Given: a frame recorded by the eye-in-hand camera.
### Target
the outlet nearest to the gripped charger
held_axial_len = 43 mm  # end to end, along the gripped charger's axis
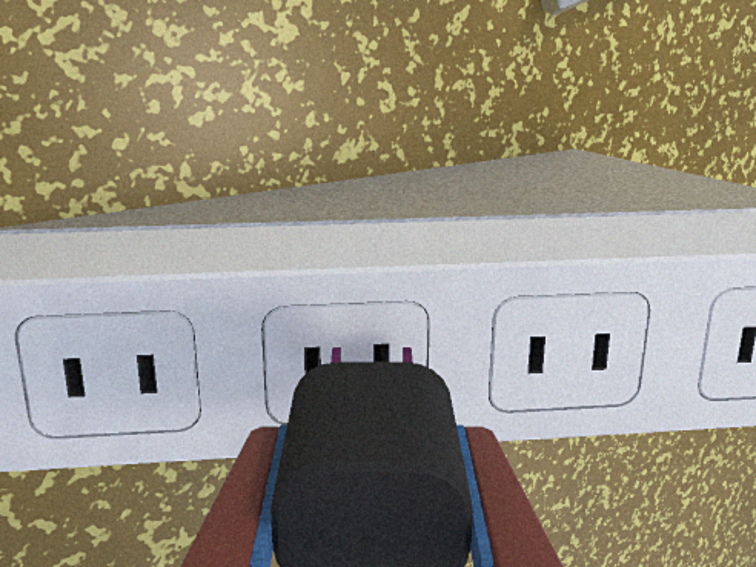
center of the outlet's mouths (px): (347, 364)
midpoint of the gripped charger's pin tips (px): (371, 362)
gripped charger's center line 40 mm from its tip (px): (371, 517)
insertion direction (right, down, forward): [-0.10, -0.29, 0.95]
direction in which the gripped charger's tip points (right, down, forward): [0.00, -0.30, 0.95]
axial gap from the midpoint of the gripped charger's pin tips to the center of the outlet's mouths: 2.4 mm
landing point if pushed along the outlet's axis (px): (370, 355)

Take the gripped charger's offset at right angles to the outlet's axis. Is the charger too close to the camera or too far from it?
Too close

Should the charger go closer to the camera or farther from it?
Farther

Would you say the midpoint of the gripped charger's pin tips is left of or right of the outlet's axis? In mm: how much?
right, 4.6 mm

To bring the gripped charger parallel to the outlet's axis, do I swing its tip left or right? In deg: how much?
left, 5.7°

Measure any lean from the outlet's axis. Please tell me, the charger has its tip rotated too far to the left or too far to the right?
Too far to the right.
